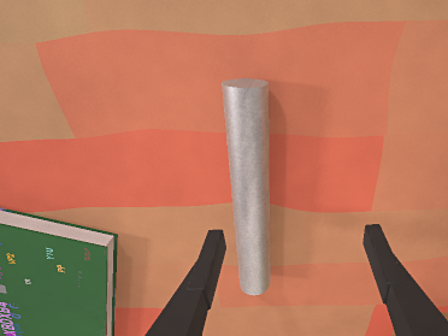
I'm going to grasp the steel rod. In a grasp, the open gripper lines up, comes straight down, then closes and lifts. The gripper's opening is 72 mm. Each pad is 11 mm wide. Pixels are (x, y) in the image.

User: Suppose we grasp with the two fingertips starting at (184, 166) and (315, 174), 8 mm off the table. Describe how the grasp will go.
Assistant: It's held firmly, and lifts cleanly.
